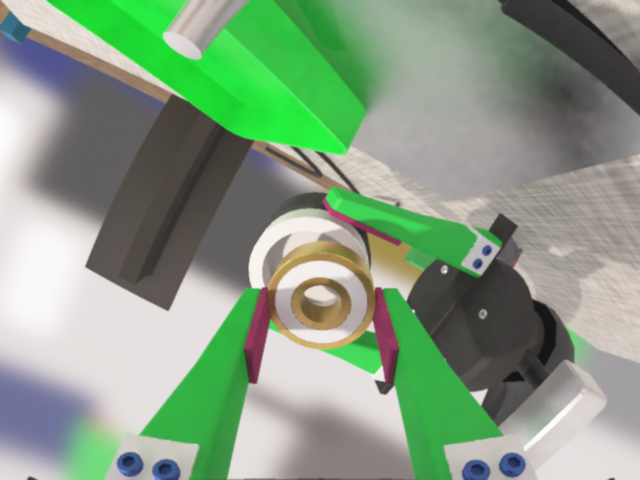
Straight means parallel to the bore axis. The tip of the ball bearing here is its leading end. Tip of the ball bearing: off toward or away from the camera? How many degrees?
Away, 2°

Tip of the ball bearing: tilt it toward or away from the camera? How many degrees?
Toward, 2°

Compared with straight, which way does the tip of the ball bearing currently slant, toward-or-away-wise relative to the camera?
Away from the camera

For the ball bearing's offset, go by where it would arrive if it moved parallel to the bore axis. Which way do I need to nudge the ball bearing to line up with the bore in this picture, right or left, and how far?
Left, 6.5 mm
